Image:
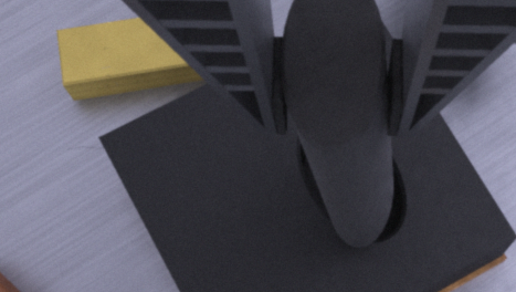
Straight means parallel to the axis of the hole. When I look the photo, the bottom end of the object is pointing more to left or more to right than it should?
right

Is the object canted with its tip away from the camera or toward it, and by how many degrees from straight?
Tip away from the camera, 3°

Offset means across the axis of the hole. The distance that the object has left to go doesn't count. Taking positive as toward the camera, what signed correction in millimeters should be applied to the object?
-3.4 mm

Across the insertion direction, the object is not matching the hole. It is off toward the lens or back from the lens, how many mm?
Toward the lens, 3.4 mm.

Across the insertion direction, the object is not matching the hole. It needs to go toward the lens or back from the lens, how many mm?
Back from the lens, 3.4 mm.

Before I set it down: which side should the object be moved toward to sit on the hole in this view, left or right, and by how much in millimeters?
Left, 2.3 millimeters

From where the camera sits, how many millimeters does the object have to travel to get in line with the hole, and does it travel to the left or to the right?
2.3 mm, to the left

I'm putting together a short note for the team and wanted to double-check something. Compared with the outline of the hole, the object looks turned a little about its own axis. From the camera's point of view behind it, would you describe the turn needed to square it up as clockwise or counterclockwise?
Counterclockwise

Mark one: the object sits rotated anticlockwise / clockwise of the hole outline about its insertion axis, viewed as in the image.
clockwise
